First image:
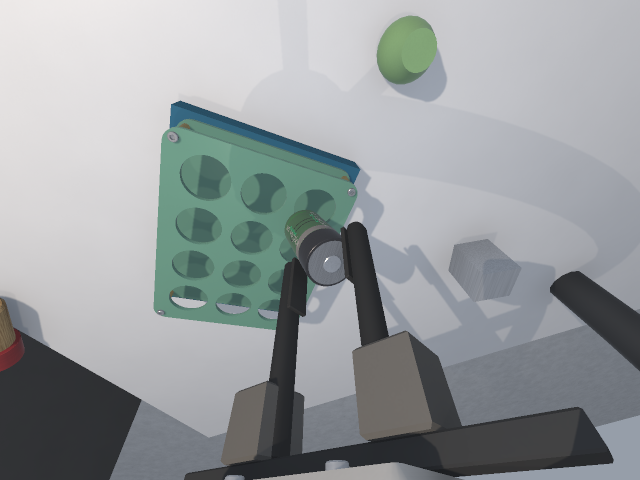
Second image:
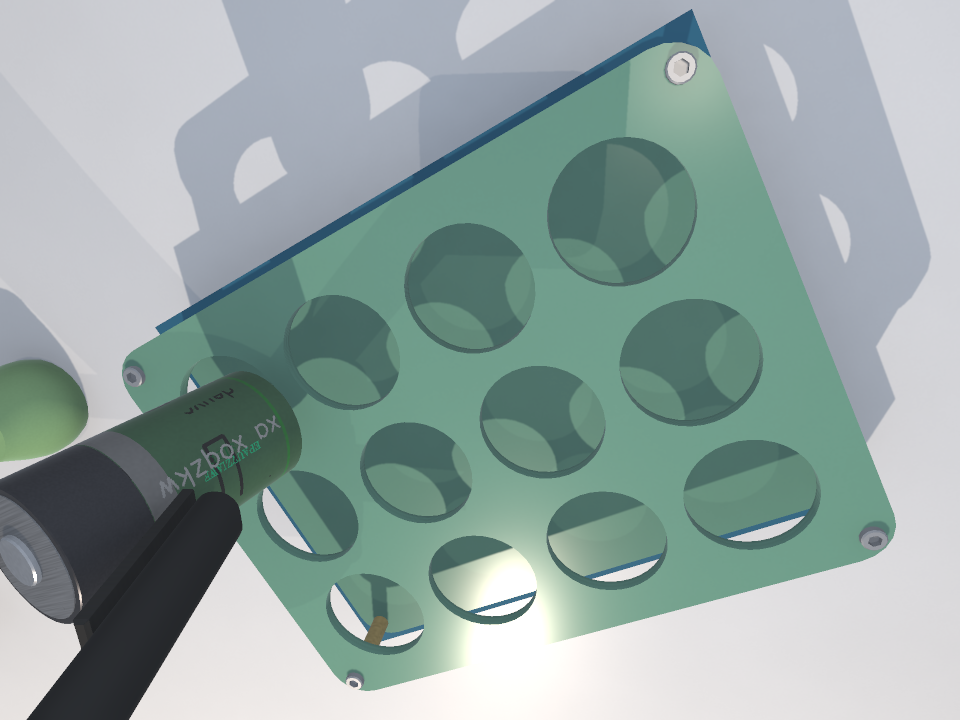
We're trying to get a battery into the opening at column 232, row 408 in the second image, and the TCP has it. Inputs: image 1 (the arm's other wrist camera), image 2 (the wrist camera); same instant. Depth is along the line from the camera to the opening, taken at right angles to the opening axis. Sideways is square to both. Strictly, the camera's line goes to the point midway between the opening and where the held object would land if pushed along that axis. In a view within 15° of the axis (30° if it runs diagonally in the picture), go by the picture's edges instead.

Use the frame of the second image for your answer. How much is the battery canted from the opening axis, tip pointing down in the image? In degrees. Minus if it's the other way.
+9.2

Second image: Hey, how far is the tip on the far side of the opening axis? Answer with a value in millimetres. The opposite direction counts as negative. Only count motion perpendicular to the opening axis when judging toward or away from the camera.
-10.5

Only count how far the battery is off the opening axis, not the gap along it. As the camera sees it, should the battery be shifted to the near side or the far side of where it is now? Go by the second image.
the far side

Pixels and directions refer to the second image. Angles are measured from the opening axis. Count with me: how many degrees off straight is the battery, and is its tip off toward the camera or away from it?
13.1 degrees, toward the camera.

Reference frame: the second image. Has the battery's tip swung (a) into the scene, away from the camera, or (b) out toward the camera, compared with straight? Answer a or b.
b

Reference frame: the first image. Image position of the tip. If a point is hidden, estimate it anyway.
[304, 228]

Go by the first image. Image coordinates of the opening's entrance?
[315, 209]

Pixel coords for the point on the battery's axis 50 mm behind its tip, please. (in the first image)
[331, 263]

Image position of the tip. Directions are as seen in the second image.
[258, 423]

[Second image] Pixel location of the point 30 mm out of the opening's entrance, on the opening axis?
[148, 473]

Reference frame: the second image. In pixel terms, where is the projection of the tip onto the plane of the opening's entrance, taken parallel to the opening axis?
[277, 406]

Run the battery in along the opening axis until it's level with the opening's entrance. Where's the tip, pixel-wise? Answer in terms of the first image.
[303, 222]

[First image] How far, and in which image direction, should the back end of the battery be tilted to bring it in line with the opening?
12.8° to the left

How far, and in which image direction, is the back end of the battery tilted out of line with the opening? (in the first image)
12.8° to the right
